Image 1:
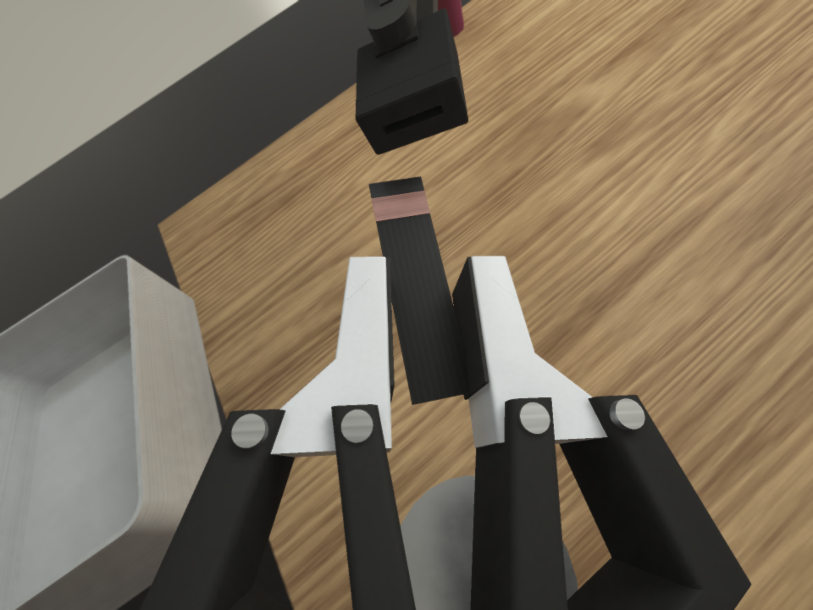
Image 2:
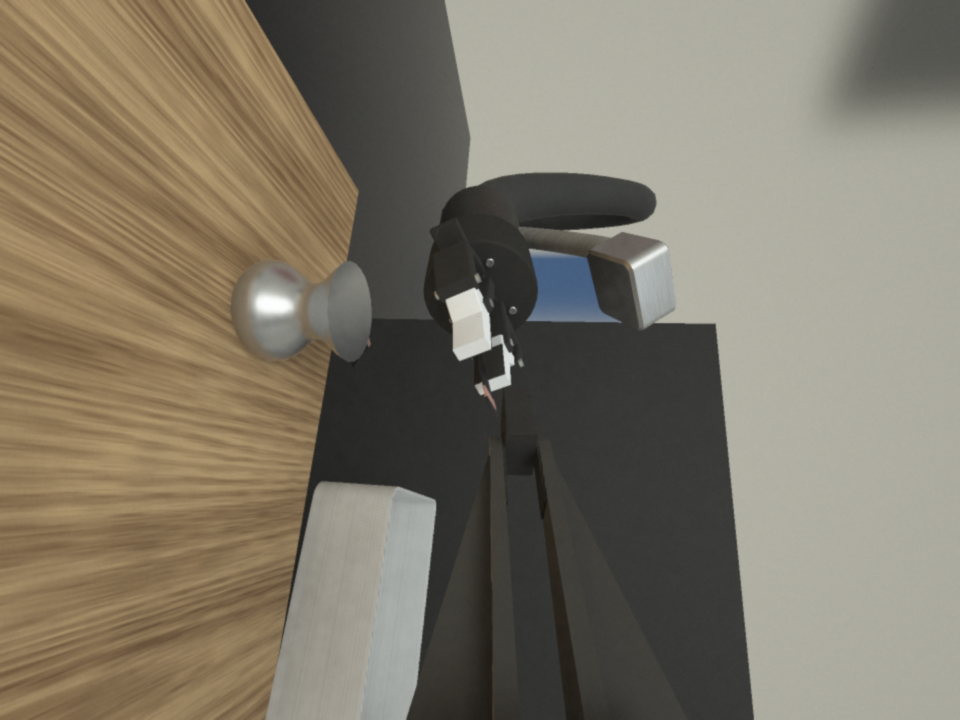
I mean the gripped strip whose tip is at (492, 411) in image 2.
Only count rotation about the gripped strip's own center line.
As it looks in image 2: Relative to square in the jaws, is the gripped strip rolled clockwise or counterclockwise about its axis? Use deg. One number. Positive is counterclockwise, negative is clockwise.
-2

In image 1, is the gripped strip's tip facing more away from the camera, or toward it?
Away
